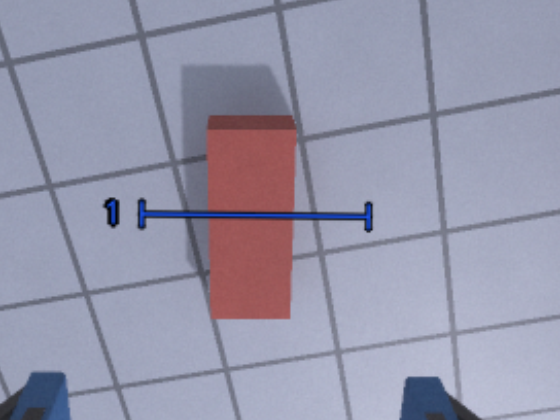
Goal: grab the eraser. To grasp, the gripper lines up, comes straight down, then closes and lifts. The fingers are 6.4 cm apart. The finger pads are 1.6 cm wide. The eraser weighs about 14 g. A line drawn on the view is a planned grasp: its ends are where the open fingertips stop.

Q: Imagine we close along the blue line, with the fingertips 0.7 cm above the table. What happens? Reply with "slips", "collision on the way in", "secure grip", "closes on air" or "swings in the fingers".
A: secure grip
